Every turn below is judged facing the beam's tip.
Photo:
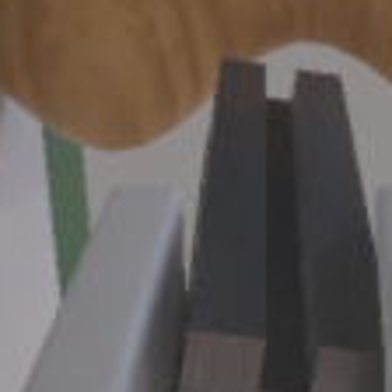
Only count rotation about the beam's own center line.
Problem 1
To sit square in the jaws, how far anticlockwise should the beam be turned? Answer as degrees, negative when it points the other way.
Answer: -10
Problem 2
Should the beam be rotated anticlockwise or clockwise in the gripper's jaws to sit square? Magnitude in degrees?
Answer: clockwise, 10°
